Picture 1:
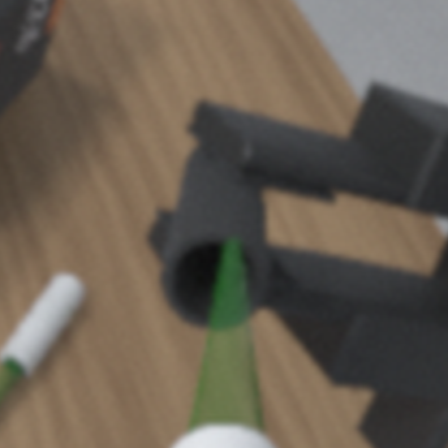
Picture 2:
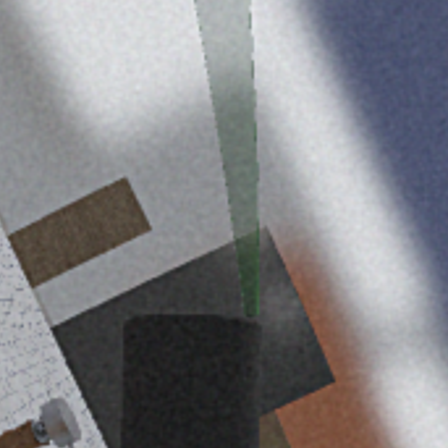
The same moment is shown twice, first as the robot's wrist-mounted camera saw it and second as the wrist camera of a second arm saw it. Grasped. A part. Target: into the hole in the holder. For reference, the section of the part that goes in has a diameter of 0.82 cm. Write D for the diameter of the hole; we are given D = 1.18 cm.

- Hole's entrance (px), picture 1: (214, 282)
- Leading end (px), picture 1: (233, 243)
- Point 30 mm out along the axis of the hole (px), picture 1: (204, 381)
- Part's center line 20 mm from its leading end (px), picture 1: (231, 314)
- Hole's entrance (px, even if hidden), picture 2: (193, 320)
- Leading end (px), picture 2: (251, 316)
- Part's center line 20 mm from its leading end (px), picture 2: (237, 137)
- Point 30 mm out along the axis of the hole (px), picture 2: (195, 66)
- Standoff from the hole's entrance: 0.0006 m
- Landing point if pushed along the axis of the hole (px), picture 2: (251, 321)
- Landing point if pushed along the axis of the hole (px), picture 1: (233, 242)
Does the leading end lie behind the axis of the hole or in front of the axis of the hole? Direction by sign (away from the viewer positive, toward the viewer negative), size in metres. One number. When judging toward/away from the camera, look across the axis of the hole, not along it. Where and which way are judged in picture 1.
-0.0059
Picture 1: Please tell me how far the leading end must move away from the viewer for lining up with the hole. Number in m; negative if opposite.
0.0059
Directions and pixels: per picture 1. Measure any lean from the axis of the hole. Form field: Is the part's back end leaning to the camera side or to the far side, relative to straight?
The back end leans 5° to the far side.
